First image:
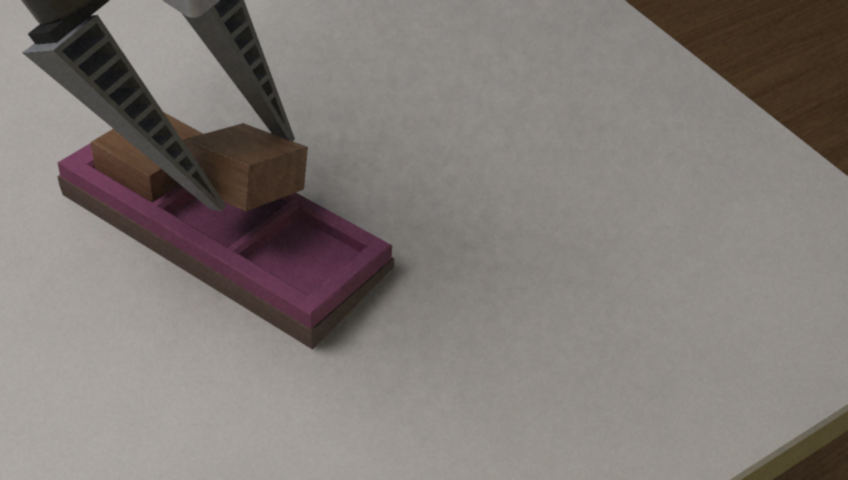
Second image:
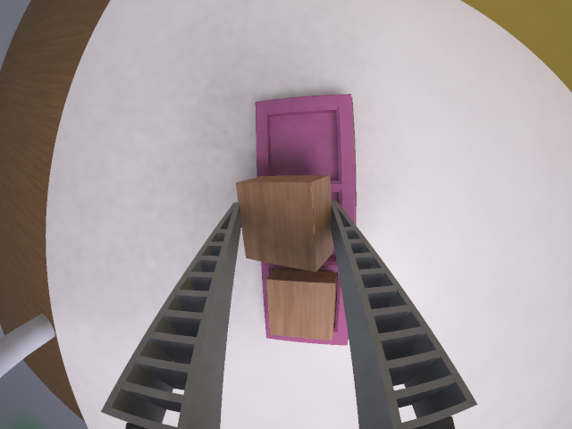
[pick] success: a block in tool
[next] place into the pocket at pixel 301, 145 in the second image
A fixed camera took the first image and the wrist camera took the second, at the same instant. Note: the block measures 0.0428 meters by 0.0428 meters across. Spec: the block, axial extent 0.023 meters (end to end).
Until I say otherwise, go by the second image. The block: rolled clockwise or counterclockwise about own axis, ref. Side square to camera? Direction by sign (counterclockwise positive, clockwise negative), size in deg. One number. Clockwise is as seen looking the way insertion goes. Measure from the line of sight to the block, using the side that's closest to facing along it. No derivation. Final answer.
-29
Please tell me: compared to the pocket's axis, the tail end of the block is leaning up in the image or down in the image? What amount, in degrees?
down, 8°
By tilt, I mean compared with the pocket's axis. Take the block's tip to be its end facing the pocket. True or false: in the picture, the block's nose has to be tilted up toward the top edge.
False
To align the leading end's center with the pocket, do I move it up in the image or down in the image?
up
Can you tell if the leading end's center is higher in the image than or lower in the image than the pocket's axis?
lower
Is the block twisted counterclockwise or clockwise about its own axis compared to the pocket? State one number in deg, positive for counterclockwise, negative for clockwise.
0
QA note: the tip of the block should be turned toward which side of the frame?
Left
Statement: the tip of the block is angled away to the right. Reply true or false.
true
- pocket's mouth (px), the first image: [303, 247]
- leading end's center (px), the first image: [243, 186]
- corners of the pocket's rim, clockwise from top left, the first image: [238, 250], [298, 205], [367, 243], [308, 292]
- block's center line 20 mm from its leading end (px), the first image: [245, 148]
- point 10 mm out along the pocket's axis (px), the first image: [303, 231]
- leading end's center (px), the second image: [296, 213]
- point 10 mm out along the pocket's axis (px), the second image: [298, 143]
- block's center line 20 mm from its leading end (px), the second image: [277, 223]
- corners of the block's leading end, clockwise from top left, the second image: [261, 176], [330, 175], [332, 253], [268, 243]
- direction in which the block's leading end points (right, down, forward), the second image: [0.50, -0.26, 0.82]
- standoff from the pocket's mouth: 15.9 mm
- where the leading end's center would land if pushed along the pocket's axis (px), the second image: [301, 209]
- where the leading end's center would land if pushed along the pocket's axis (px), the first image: [244, 210]
